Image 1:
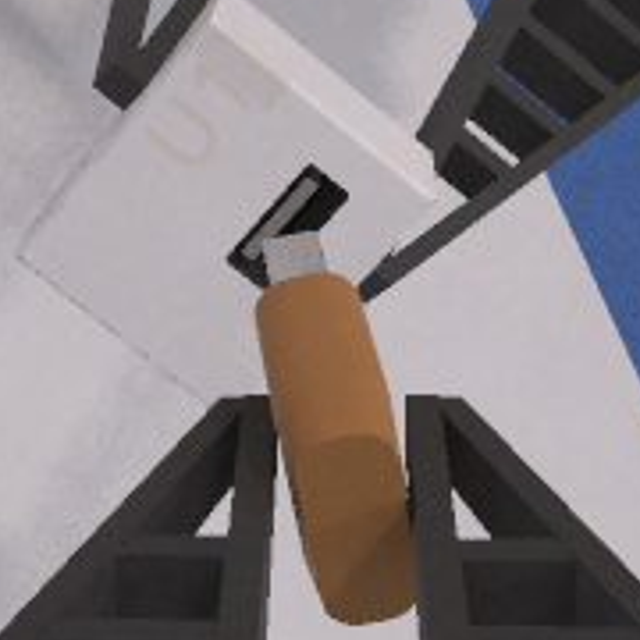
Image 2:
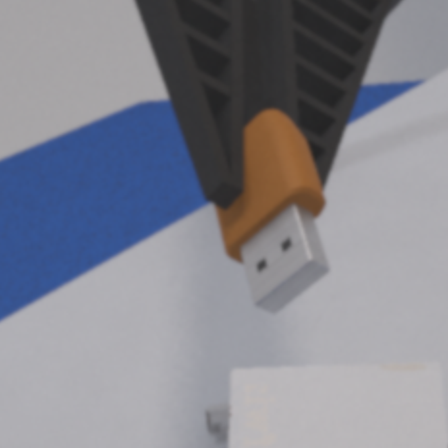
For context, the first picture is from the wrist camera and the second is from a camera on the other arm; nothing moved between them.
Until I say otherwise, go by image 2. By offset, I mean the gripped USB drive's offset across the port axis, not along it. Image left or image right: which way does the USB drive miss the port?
Image left

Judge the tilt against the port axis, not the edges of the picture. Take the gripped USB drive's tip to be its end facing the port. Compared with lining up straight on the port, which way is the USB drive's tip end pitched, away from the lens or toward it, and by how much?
Toward the lens, 2°

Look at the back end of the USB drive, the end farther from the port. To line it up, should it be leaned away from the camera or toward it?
Toward it

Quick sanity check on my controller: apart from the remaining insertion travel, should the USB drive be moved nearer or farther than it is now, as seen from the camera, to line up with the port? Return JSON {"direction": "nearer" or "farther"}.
{"direction": "farther"}

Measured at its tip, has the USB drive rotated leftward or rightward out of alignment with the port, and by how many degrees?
Rightward, 12°

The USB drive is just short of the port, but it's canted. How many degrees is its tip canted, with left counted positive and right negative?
-12°

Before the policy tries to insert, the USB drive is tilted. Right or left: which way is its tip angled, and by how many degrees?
Right, 12 degrees
